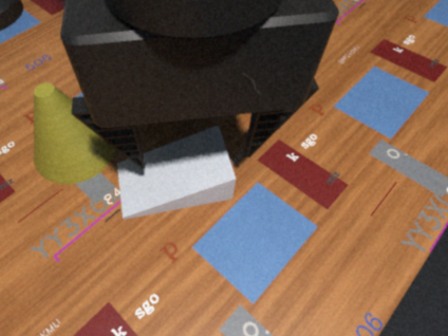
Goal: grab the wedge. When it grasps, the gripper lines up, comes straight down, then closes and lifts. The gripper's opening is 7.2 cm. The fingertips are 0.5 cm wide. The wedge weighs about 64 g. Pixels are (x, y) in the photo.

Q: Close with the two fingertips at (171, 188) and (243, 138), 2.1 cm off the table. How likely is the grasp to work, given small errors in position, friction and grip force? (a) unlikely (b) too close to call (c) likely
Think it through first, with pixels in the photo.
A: Way in: clear.
The fingers overlap it by 0.9 cm from their tips.
They meet a corner or a slope.
That's too steep for friction to hold.
Answer: a
